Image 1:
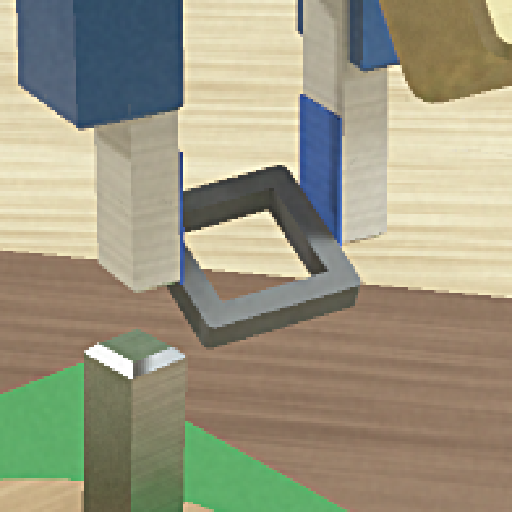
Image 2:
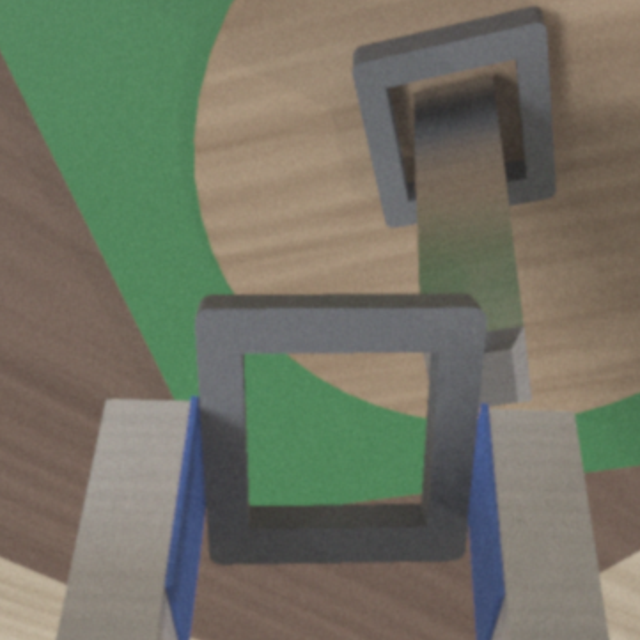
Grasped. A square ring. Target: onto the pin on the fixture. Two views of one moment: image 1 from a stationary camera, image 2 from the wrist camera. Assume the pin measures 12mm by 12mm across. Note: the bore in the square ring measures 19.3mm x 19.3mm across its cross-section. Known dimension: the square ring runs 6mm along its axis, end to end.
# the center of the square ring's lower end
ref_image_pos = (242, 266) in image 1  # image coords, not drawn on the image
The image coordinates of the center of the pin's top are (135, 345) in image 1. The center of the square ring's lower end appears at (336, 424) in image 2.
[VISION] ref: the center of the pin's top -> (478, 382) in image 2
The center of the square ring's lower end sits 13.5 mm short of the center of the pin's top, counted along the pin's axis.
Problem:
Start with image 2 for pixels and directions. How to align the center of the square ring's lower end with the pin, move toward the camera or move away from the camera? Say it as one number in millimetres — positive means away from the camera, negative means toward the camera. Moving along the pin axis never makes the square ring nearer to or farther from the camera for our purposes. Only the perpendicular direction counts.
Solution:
7.1
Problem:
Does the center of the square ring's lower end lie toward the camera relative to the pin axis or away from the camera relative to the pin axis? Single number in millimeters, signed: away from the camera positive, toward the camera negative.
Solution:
-7.1
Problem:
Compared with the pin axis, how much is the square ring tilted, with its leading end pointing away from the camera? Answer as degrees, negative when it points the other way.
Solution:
22.5
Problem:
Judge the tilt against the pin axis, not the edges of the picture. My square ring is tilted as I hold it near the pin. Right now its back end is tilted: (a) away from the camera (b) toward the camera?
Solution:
b
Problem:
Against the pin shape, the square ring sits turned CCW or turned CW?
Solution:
CW
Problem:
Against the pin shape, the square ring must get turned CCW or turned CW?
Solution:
CCW
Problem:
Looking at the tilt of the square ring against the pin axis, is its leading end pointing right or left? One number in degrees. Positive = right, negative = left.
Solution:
-6.6
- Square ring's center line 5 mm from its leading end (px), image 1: (247, 246)
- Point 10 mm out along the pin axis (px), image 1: (136, 291)
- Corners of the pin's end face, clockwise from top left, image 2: (437, 360), (511, 348), (518, 402), (447, 412)
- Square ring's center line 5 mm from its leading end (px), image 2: (339, 442)
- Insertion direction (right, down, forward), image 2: [0.04, -0.80, 0.60]
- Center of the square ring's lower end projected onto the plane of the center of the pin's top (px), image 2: (340, 341)
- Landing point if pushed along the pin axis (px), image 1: (240, 339)
